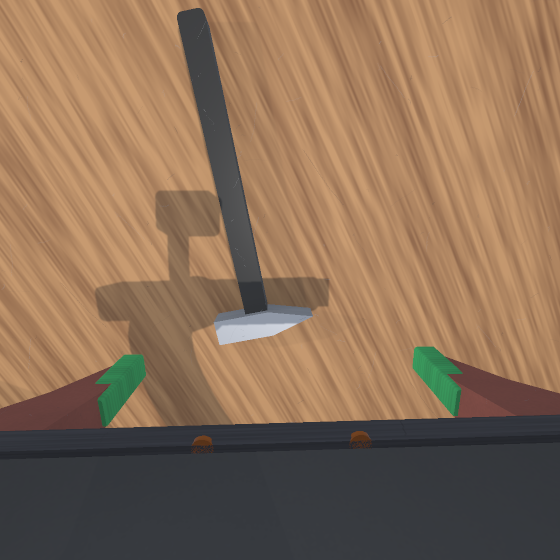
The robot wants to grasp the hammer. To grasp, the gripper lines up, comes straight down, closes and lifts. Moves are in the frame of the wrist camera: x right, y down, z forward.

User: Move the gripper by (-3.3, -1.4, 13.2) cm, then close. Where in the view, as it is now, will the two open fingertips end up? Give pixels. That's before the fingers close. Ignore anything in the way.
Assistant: (177, 303) and (304, 300)

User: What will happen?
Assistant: It's held firmly, and lifts cleanly.

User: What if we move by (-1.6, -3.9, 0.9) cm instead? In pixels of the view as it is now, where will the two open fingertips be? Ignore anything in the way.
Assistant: (116, 268) and (365, 262)

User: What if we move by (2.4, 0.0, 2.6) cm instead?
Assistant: (218, 350) and (438, 344)
